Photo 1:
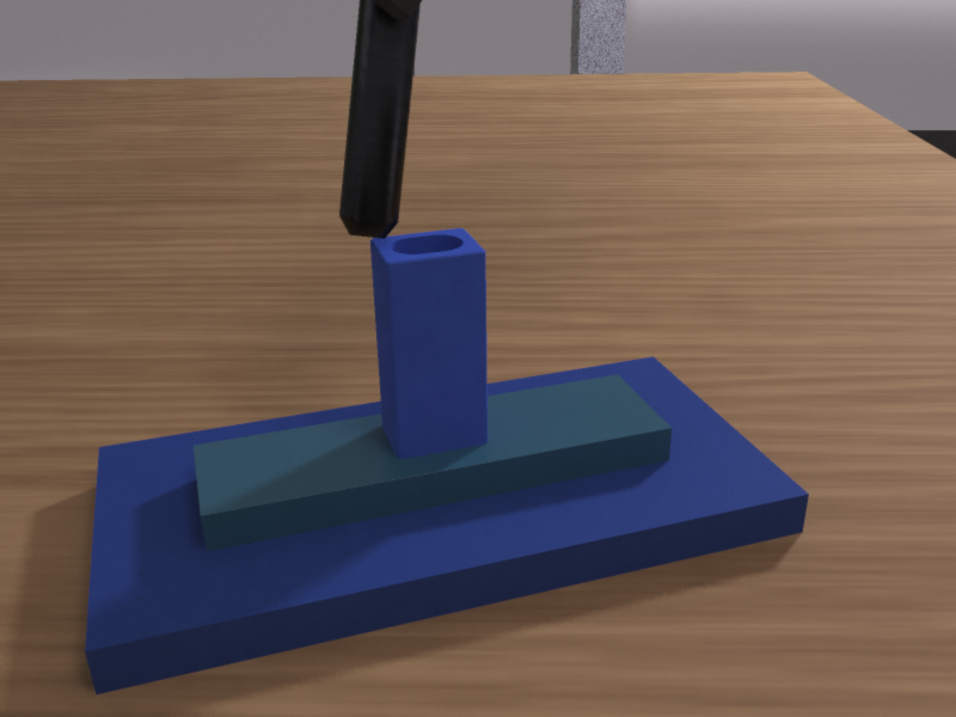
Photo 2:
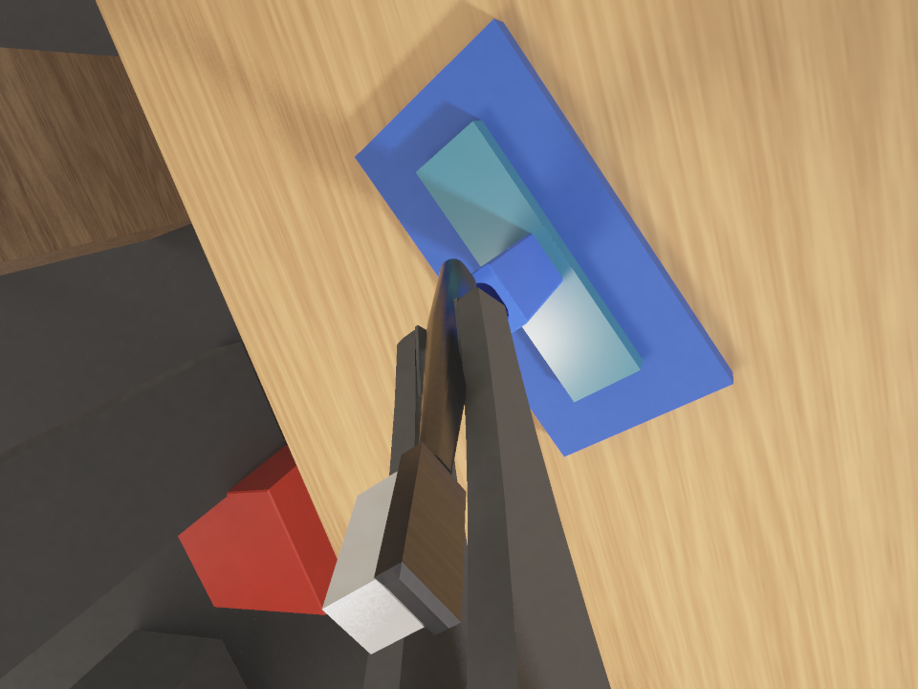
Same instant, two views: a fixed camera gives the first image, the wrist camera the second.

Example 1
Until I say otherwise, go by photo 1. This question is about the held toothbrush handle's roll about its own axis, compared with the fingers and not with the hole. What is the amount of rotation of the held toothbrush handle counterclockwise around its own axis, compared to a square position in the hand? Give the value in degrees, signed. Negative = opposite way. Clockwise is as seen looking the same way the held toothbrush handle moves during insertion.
-4

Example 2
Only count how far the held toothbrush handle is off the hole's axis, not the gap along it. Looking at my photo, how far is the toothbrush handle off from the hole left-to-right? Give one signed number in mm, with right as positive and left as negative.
-13.7 mm

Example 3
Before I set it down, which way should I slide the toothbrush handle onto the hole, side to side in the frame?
Right

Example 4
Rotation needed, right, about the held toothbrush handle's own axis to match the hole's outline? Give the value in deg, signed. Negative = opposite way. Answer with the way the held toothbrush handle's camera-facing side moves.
2

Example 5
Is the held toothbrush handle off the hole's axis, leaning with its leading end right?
no

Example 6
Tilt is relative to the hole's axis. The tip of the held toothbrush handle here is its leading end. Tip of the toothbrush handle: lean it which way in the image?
Right

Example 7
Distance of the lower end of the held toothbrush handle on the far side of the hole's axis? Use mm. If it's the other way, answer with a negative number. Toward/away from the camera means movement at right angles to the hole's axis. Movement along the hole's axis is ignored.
-3.0

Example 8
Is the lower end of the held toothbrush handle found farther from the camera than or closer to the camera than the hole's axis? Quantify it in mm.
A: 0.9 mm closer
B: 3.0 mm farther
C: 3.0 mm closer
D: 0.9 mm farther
C

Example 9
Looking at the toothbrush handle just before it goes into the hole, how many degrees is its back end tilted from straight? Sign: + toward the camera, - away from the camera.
-19°

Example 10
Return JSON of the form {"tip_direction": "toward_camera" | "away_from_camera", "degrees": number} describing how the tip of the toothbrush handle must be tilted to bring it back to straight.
{"tip_direction": "away_from_camera", "degrees": 19}
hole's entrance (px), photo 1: (426, 244)
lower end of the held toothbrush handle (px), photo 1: (367, 236)
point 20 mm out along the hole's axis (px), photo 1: (423, 159)
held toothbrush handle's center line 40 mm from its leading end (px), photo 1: (384, 57)
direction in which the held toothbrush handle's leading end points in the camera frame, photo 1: [-0.11, 0.99, 0.12]
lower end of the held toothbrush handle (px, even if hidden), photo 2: (458, 274)
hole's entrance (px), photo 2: (486, 306)
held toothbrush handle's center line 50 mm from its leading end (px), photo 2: (451, 331)
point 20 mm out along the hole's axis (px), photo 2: (464, 326)
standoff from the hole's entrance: 3.5 mm
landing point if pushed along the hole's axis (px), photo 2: (462, 271)
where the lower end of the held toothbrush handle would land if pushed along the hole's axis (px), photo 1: (368, 251)
